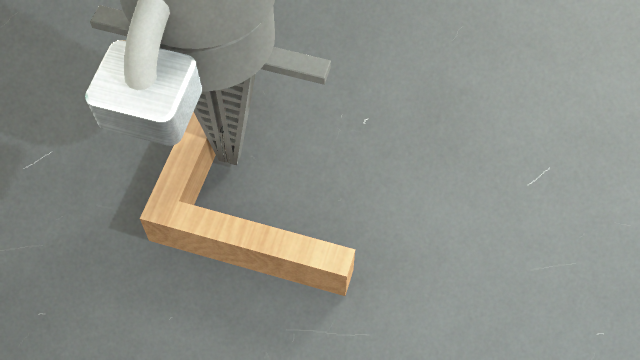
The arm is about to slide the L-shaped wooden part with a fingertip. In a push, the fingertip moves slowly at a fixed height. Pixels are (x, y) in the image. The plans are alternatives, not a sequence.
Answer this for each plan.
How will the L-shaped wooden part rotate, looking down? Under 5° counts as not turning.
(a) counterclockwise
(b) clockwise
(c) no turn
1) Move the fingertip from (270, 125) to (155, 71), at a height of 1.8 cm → a
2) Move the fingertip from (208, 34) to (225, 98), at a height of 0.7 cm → c
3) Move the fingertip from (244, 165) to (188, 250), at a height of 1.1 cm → c
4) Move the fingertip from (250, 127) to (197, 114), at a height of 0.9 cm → a
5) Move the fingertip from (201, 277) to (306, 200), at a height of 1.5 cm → a
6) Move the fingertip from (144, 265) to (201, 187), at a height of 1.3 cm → b
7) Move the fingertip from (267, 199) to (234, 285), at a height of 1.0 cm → b
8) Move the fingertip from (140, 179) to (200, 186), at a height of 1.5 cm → c
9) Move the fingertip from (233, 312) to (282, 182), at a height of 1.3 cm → a
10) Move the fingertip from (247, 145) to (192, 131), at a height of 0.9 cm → a
